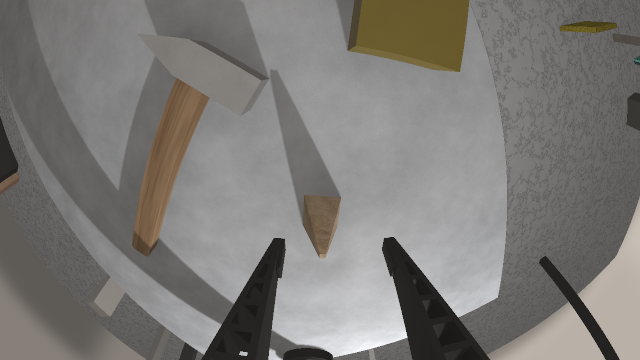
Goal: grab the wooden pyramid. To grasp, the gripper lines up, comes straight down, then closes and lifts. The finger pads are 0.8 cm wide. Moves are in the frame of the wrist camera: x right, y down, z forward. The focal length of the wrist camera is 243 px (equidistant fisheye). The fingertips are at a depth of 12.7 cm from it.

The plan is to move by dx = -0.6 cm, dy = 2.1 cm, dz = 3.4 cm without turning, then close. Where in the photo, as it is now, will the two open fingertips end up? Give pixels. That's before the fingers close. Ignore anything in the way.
(284, 259) and (360, 259)

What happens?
The fingers miss it, and close on air.

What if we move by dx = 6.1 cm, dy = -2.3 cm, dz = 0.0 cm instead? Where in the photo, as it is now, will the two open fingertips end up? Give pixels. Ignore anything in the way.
(398, 200) and (475, 198)

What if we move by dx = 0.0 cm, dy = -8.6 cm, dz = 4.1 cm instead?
(293, 106) and (367, 108)

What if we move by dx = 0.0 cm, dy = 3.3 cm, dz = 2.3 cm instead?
(291, 282) and (371, 281)

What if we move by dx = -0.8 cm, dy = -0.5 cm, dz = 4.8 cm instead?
(284, 220) and (356, 220)

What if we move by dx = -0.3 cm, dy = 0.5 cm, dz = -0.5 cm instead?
(279, 255) and (379, 254)

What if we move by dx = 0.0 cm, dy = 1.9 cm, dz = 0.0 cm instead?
(286, 277) and (380, 275)

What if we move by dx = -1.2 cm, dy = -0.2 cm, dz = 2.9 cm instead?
(273, 228) and (354, 229)

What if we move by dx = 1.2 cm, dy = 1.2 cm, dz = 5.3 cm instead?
(311, 241) and (380, 240)
